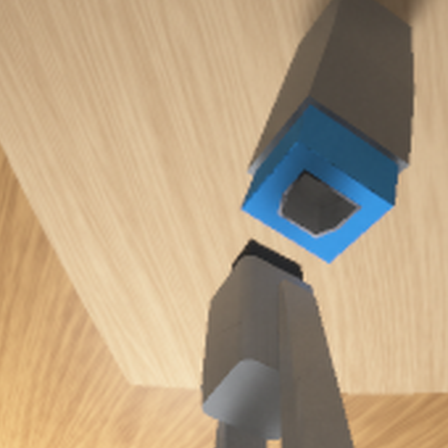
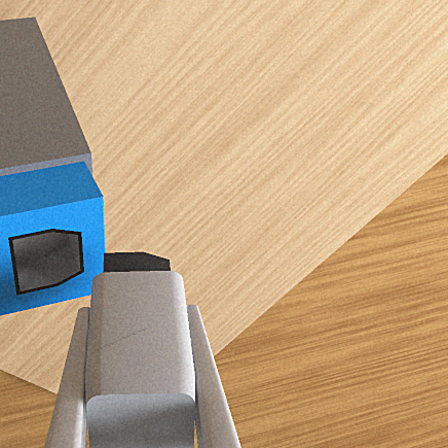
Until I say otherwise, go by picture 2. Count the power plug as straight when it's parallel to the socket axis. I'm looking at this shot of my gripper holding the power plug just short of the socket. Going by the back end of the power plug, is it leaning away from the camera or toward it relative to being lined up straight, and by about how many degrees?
Toward the camera, 10°

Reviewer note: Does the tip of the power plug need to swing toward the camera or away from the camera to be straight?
The tip needs to swing 10° toward the camera.

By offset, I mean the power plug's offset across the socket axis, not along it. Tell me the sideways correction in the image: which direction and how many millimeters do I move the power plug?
Left, 16.6 mm

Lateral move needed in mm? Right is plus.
-16.6 mm

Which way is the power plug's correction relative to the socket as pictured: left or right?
Left

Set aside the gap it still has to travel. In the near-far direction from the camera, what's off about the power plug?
It's too far from the camera.

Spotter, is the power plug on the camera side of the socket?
No

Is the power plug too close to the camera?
No.

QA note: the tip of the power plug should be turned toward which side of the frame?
Left

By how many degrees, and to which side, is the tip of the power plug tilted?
16° to the right

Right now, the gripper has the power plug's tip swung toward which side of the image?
Right
